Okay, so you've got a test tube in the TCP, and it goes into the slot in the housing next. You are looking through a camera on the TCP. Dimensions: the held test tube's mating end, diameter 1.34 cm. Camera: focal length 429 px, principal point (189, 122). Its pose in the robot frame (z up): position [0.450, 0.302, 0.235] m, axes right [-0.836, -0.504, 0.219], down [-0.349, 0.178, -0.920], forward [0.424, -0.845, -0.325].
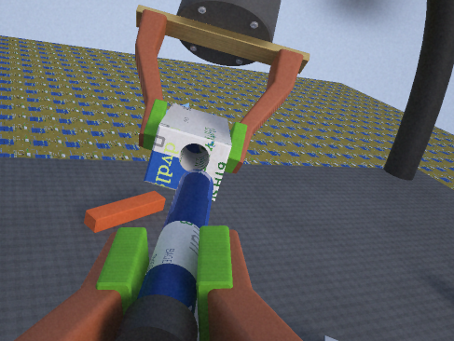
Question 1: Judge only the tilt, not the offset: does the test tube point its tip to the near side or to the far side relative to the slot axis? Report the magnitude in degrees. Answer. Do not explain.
near side, 3.4°

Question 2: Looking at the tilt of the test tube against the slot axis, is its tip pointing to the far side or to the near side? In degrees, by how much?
near side, 3.4°

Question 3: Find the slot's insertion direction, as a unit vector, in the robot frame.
[0.44, -0.89, -0.13]

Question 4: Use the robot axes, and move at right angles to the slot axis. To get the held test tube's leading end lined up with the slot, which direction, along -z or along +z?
-z

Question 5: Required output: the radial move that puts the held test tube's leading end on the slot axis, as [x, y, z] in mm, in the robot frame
[1.4, 1.8, -7.8]

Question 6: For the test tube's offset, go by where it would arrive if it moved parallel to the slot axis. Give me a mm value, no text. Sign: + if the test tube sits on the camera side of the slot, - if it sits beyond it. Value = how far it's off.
7.6

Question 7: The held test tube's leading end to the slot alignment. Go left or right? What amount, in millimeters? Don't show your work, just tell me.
left, 2.8 mm

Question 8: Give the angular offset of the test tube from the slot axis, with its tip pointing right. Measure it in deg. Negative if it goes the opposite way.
2.8

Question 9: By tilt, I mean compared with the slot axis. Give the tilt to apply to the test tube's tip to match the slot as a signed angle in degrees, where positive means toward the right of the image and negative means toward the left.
-2.8°

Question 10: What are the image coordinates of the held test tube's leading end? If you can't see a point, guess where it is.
(196, 184)

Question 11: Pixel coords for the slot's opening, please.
(194, 158)

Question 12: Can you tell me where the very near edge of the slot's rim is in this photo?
(196, 143)

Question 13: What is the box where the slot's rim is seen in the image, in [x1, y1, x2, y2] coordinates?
[179, 143, 209, 172]

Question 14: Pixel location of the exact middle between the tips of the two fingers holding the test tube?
(175, 261)

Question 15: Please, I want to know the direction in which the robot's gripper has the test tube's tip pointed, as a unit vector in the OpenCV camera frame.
[0.11, -0.24, 0.96]

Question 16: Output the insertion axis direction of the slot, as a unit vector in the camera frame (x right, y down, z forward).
[0.06, -0.19, 0.98]

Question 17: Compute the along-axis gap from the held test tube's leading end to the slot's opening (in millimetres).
62.8 mm

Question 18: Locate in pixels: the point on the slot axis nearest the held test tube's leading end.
(186, 201)

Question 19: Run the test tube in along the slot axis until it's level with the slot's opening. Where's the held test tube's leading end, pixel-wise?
(201, 145)
